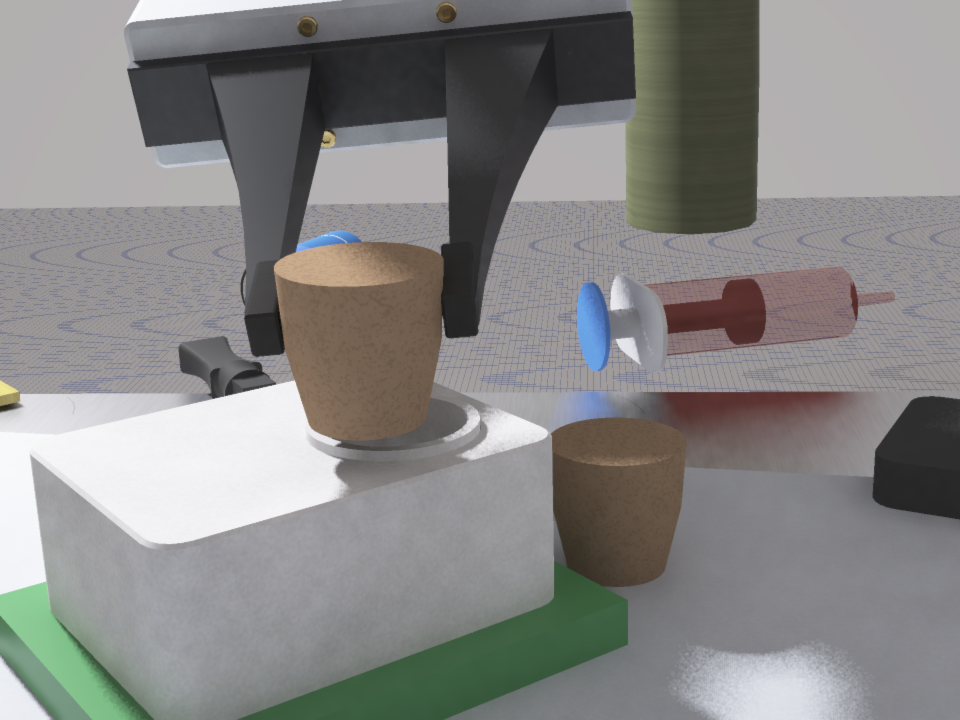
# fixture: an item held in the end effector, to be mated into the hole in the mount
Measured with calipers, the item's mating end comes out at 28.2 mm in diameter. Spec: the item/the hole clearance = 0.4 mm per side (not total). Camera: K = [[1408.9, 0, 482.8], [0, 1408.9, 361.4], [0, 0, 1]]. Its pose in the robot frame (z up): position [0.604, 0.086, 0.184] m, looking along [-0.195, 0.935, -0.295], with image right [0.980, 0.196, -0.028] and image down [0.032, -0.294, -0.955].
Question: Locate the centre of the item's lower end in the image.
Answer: (367, 418)
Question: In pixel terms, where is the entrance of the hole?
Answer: (392, 420)
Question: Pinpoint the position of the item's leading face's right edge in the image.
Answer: (426, 414)
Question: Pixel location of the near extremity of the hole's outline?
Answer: (395, 446)
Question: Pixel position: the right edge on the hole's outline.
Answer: (467, 415)
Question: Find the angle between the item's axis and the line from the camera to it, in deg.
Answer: 69 degrees
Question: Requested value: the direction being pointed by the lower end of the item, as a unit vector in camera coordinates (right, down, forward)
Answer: [0.03, 0.94, 0.33]
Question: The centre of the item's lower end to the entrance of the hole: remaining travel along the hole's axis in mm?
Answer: 4.9 mm
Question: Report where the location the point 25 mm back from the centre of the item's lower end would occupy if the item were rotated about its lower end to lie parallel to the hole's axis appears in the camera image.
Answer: (360, 285)
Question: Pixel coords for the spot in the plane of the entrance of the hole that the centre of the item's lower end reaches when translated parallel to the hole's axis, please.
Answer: (369, 442)
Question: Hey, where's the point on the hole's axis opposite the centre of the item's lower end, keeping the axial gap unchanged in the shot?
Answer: (391, 396)
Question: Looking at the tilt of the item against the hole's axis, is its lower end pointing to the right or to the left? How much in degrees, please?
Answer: 0 degrees
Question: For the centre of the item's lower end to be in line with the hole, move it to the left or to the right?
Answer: Right
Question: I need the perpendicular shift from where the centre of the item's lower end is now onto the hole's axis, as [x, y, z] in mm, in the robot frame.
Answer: [1.2, 12.8, 0.0]
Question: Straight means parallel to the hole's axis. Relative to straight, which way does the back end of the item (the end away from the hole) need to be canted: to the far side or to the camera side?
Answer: Far side
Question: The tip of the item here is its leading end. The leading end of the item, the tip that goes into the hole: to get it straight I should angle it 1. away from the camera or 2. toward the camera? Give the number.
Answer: 2
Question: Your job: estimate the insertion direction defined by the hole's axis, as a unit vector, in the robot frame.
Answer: [0.00, 0.00, -1.00]
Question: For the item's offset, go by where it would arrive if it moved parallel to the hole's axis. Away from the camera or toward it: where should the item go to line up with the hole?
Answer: Away from it
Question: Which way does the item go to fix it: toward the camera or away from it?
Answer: Away from the camera, 12.0 mm.
